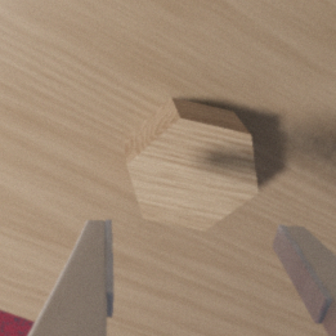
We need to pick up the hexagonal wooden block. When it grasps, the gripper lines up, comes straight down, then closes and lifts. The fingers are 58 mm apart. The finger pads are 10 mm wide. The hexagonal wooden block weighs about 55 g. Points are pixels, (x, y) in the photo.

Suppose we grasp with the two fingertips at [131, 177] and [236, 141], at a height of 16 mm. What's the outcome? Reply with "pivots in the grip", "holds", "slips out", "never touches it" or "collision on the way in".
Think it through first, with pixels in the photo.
Way in: a finger hits the hexagonal wooden block at [246, 160].
Answer: collision on the way in
